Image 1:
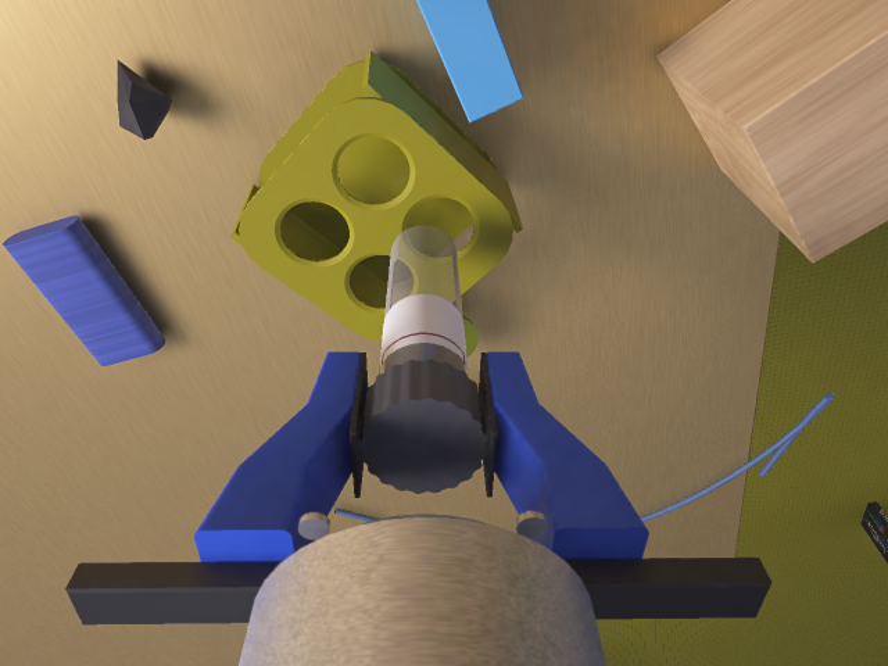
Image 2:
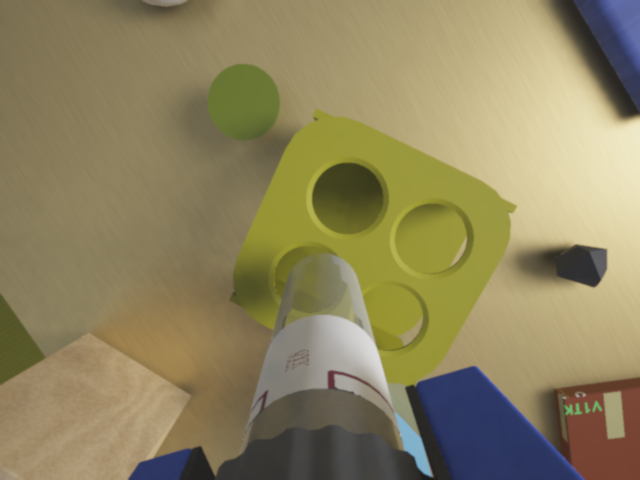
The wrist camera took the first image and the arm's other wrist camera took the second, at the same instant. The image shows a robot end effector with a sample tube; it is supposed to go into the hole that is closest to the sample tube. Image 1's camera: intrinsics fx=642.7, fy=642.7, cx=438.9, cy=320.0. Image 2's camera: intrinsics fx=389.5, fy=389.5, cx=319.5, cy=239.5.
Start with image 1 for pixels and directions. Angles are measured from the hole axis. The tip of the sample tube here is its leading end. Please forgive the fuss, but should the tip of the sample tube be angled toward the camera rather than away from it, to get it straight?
Yes
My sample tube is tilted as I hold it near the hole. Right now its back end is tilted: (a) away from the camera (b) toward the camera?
b
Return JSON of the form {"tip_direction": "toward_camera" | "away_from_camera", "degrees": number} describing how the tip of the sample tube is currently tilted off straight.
{"tip_direction": "away_from_camera", "degrees": 5}
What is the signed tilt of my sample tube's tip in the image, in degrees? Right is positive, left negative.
2°
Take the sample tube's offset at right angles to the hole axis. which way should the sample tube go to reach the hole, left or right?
right
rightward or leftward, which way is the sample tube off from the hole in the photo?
leftward
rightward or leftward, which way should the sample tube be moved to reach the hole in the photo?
rightward
